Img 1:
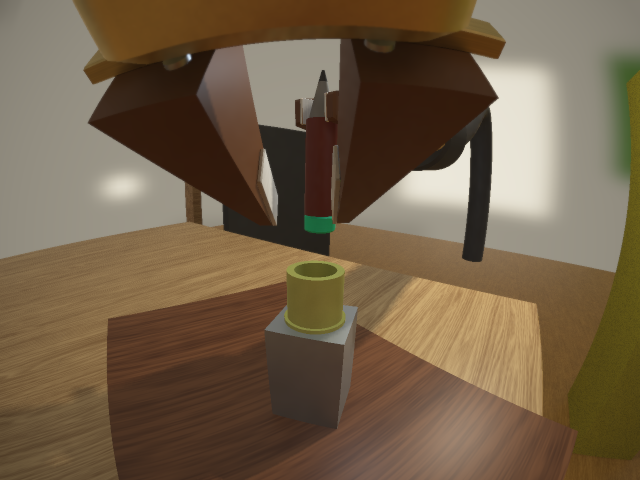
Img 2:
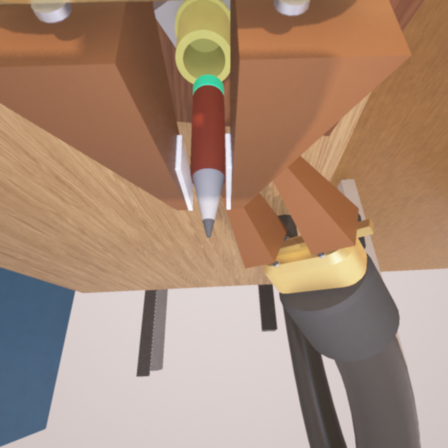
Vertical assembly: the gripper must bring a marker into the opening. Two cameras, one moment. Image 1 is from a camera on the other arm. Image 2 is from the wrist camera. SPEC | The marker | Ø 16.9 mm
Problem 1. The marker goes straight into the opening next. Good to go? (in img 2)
Yes. It's lined up and straight, so guide it straight in.
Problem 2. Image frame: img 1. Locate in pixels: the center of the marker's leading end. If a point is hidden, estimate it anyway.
(319, 230)
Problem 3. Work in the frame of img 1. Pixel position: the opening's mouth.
(315, 269)
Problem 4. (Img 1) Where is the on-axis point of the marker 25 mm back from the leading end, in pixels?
(320, 184)
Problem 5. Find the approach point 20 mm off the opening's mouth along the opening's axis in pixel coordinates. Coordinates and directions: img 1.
(316, 235)
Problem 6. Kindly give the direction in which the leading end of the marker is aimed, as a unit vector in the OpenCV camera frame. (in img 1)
[-0.02, 0.97, 0.24]
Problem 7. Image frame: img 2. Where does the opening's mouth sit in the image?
(204, 61)
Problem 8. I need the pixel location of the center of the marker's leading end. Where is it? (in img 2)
(208, 87)
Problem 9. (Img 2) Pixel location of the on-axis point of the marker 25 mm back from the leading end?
(208, 121)
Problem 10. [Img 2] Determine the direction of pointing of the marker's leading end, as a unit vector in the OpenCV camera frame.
[-0.03, -0.90, 0.43]
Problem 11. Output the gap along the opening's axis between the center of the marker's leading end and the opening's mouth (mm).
23
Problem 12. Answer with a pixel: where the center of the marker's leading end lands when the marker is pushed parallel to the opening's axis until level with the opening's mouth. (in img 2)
(208, 60)
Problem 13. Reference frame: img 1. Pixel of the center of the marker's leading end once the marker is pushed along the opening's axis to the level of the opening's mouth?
(318, 270)
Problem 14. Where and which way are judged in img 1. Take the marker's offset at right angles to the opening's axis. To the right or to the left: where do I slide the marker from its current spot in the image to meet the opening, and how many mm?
To the left, 2 mm
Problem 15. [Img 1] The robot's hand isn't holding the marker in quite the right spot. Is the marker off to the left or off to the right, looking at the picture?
It's off to the right.
